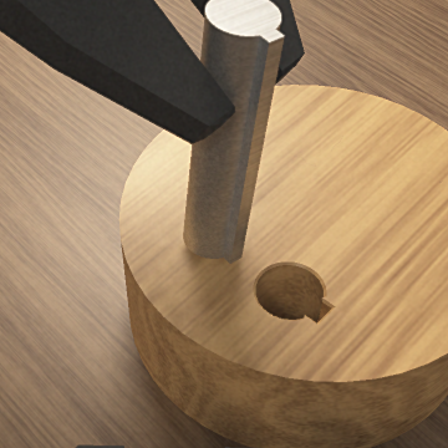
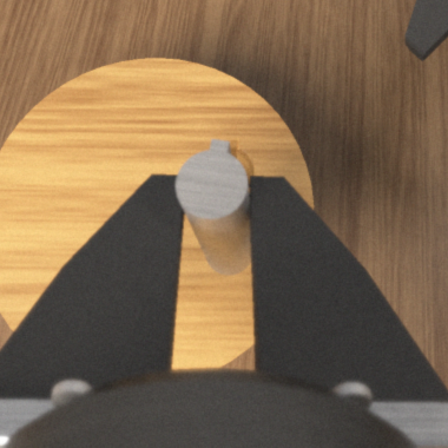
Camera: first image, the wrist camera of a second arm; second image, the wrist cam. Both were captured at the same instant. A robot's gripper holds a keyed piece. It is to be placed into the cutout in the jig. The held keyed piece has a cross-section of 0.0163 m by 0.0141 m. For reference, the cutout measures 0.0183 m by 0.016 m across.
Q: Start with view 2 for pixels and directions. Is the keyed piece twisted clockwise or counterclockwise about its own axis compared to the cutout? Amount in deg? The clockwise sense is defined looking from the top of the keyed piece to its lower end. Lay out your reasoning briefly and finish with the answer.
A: Across its lower end, its midline runs from [205, 246] to [253, 254]
Matched to the cutout, that would run from [205, 250] to [253, 250]
So it's rolled about 10° clockwise
Final answer: clockwise, 10°

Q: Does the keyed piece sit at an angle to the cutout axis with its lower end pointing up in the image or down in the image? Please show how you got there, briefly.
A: Lower end at [229, 250]
50 mm back along its center line: [215, 198]
If it were straight, that would be at [235, 205]
The difference has a component of 7.2 px up in the image
At about 4.7 px/mm, that's 7.2 / 4.7 = 1.5 mm
Its top leans asin(1.5 / 50) = 2° that way, so its lower end points down in the image
Final answer: down

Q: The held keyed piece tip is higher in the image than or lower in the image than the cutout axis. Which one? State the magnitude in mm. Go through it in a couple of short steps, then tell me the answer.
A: Lower end at [229, 250], cutout at [228, 171]
Gap along the axis ≈ 0.8 mm
Pushed straight in, it lands at [229, 250]
Its miss has a component of 79.6 px down in the image
Scale that way ≈ 3.33 px/mm
Offset = 79.6 / 3.33 = 23.9 mm
Final answer: lower, 23.9 mm

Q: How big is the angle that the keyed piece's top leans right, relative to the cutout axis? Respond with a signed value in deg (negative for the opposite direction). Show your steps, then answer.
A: Lower end at [229, 250]
50 mm back along its center line: [215, 198]
If it were straight, that would be at [235, 205]
The difference has a component of 19.7 px left
At about 4.78 px/mm, that's 19.7 / 4.78 = 4.1 mm
Its top leans asin(4.1 / 50) = 5° that way, so its lower end points right
Final answer: -5

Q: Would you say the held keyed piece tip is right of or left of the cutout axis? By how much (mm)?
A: right, 0.4 mm
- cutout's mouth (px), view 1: [289, 290]
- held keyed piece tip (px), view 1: [211, 237]
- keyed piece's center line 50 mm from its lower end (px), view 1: [237, 59]
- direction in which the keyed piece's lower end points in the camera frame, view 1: [-0.09, 0.59, 0.81]
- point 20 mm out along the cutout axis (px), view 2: [229, 148]
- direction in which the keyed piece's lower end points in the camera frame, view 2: [0.05, 0.46, 0.89]
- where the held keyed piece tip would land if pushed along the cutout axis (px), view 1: [211, 239]
